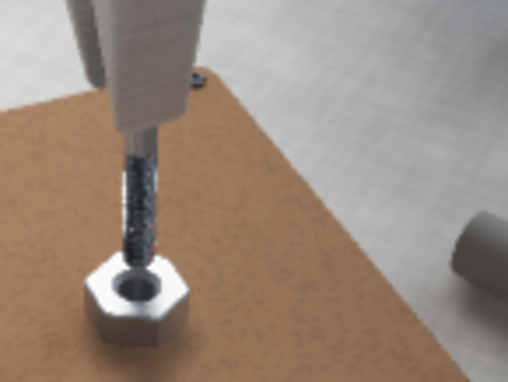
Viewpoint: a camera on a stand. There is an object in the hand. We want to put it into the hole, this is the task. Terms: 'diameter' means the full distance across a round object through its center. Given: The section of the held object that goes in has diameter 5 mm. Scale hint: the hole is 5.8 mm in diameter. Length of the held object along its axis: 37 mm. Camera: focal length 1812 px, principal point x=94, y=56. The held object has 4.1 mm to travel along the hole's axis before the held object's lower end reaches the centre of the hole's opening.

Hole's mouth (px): x=136, y=285
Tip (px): x=138, y=260
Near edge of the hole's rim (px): x=136, y=298
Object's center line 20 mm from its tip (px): x=141, y=146
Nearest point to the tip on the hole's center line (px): x=137, y=263
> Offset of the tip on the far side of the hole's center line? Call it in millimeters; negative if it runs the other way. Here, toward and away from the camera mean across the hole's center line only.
0.9
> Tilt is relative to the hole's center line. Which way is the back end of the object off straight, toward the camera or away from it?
Away from the camera, by 4.8°.
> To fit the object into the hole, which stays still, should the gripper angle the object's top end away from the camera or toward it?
Angle the top end 4.8 degrees toward the camera.
